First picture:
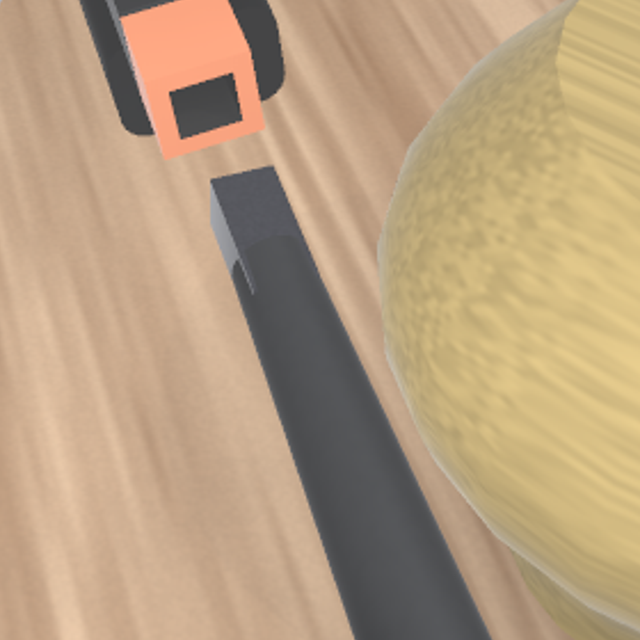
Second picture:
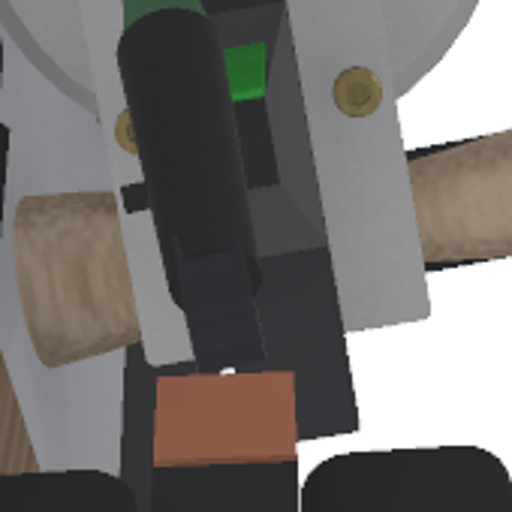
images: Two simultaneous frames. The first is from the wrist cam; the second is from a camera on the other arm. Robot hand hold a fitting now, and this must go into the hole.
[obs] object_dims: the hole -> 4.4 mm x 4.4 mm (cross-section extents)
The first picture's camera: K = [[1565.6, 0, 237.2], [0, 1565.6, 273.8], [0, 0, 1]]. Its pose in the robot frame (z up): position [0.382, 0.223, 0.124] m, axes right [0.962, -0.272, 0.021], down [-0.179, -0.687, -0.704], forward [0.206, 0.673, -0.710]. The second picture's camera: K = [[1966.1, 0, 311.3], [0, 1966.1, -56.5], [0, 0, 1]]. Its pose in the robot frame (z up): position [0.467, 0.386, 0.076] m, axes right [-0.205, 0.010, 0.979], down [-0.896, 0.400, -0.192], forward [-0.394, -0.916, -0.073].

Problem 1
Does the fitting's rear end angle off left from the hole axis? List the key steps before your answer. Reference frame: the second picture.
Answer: Tip at (226, 340)
30 mm back along its center line: (178, 93)
If it were straight, that would be at (227, 95)
The difference has a component of 49.0 px left
At about 14.1 px/mm, that's 49.0 / 14.1 = 3.5 mm
Its rear end leans asin(3.5 / 30) = 7° that way, so its tip points right
Answer: Yes
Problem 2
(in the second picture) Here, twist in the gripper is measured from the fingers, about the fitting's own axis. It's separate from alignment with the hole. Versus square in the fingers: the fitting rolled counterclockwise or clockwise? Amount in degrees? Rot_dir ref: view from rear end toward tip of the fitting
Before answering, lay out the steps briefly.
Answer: Across its tip, its midline runs from (191, 348) to (261, 332)
Square in the fingers, that would run from (191, 347) to (261, 333)
So it's rolled about 2° clockwise
Answer: Clockwise, 2 degrees
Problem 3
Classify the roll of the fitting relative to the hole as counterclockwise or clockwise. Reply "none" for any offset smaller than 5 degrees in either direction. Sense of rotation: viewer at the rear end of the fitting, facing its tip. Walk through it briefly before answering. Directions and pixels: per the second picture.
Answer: Across its tip, its midline runs from (191, 348) to (261, 332)
Matched to the hole, that would run from (191, 344) to (262, 336)
So it's rolled about 8° clockwise
Answer: Clockwise
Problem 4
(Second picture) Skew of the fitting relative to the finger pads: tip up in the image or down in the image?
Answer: Down
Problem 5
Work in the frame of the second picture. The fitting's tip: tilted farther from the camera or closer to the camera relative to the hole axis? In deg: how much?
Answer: Farther, 1 degree
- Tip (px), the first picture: (240, 192)
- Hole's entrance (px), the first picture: (206, 106)
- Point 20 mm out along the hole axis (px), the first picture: (296, 329)
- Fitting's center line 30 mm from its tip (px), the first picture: (415, 625)
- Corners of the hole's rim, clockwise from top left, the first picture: (168, 92), (233, 72), (243, 120), (180, 140)
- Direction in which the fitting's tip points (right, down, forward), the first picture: [-0.30, -0.77, 0.56]
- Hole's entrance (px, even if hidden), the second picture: (228, 429)
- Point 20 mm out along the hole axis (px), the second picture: (228, 231)
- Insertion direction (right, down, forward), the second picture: [0.04, 0.39, -0.92]
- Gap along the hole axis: 8.3 mm
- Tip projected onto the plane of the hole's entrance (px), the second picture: (226, 430)
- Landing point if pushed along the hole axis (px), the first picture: (206, 107)
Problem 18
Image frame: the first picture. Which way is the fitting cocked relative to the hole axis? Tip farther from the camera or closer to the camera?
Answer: Closer
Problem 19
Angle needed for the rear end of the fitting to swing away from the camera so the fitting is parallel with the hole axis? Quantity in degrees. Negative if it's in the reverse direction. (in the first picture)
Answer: -7
